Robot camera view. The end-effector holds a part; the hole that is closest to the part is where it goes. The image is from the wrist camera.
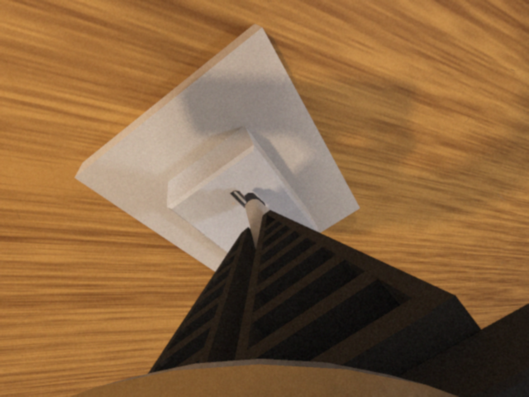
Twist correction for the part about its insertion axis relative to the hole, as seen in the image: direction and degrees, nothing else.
clockwise 6°

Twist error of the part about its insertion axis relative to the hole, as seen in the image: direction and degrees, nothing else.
counterclockwise 6°

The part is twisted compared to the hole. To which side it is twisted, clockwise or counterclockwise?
Counterclockwise

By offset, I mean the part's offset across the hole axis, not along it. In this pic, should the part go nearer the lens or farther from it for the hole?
Farther

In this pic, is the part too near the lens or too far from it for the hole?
Too near

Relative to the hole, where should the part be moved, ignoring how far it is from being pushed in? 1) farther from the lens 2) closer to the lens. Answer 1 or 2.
1

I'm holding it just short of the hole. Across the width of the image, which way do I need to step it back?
To the left.

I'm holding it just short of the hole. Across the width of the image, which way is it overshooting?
To the right.
